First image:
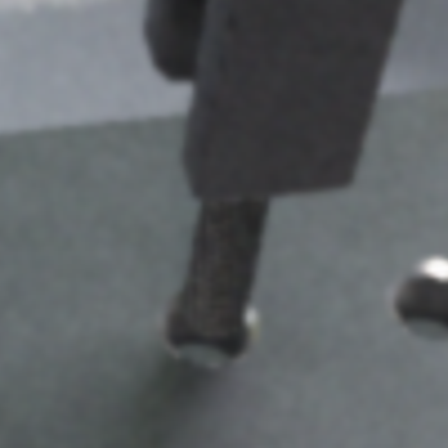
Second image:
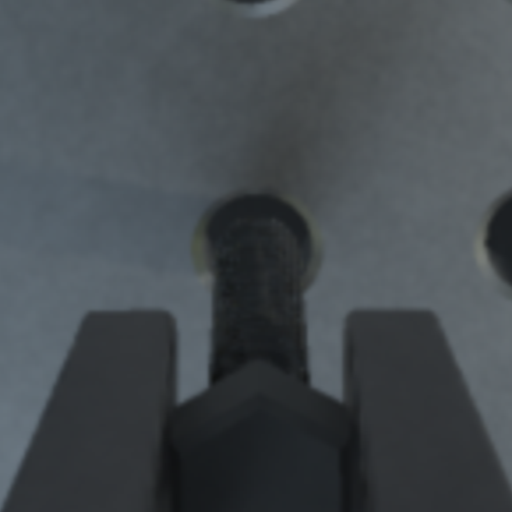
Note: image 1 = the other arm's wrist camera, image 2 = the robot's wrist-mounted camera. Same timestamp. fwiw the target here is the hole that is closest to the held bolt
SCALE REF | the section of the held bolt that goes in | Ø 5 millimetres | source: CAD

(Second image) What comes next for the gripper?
It's lined up and straight, so slide it straight in.
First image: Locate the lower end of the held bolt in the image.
[213, 312]
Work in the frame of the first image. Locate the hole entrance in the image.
[208, 326]
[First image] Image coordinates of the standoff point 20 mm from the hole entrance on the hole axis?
[244, 142]
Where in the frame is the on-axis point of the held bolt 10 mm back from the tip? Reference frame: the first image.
[231, 222]
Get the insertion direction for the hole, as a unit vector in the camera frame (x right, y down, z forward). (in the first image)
[-0.02, 0.61, 0.79]
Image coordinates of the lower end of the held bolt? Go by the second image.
[257, 256]
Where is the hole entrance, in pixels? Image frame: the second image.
[257, 249]
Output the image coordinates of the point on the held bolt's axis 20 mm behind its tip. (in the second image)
[259, 392]
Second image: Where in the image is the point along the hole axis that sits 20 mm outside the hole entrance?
[258, 382]
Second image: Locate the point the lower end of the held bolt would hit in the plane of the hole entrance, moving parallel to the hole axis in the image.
[257, 247]
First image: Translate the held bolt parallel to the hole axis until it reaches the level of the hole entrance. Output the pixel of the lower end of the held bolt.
[210, 326]
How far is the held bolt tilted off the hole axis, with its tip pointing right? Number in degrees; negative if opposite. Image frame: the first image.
0
